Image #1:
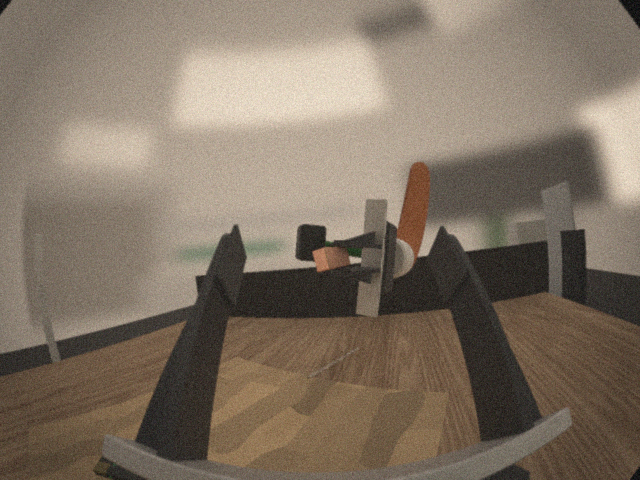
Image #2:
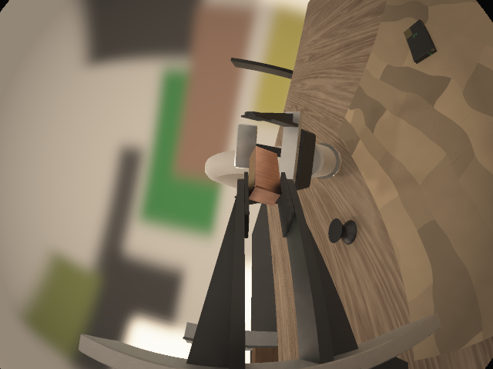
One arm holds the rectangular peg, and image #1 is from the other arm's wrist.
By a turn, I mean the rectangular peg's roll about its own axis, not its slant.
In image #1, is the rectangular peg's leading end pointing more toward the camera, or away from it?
Toward
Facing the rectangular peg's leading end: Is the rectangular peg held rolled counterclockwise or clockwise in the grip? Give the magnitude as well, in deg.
Counterclockwise, 20°
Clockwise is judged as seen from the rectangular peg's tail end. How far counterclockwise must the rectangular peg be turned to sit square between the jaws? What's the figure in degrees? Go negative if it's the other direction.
20
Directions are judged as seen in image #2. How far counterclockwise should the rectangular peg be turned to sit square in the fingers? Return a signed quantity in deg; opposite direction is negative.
20
